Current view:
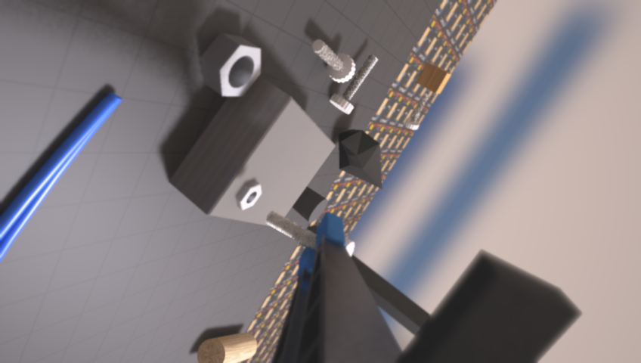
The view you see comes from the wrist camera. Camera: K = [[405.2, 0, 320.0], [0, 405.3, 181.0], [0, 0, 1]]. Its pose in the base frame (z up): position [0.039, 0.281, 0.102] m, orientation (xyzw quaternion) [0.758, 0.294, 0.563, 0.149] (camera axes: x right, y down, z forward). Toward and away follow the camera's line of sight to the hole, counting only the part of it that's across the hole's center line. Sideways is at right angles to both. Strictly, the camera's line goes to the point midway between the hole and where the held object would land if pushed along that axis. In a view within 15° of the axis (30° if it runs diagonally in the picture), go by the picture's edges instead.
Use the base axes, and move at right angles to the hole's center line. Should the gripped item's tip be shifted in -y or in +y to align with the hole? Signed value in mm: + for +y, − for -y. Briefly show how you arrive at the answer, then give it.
Move down in the image ≈ -1.6 mm, along [-0.04, -1.00, 0.00]
Move away from the camera ≈ 3.0 mm, along [1.00, -0.04, 0.00]
y: -1.6 × -1.0 + 3.0 × -0.04 = 1.5 mm
=> 1.5

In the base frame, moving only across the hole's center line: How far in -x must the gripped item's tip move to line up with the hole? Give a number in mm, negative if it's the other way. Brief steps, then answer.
Move down in the image ≈ -1.6 mm, along [-0.04, -1.00, 0.00]
Move away from the camera ≈ 3.0 mm, along [1.00, -0.04, 0.00]
x: -1.6 × -0.04 + 3.0 × 1.0 = 3.1 mm
=> -3.1

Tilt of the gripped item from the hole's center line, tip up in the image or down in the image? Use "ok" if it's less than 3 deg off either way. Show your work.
Tip at [269, 217]
20 mm back along its center line: [309, 239]
If it were straight, that would be at [306, 246]
The difference has a component of 7.8 px up in the image
At about 2.57 px/mm, that's 7.8 / 2.57 = 3.0 mm
Its rear end leans asin(3.0 / 20) = 9° that way, so its tip points down in the image
=> Down

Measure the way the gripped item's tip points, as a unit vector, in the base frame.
[0.08, -0.15, -0.99]

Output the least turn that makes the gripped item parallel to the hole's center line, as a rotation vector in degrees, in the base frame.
[9, 4, 0]

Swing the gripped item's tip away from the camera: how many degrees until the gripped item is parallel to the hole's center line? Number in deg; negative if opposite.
-5

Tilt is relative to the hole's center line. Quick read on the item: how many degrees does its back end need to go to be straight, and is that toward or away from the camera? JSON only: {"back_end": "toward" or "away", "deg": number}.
{"back_end": "away", "deg": 5}

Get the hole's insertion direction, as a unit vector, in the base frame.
[0.00, 0.00, -1.00]
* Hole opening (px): [251, 197]
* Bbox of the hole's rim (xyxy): [246, 191, 257, 203]
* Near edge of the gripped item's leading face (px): [267, 215]
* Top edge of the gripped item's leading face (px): [273, 211]
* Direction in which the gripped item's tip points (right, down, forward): [-0.83, -0.41, 0.37]

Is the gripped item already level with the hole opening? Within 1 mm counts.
No
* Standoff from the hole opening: 13.3 mm
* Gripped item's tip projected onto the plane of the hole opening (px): [246, 198]
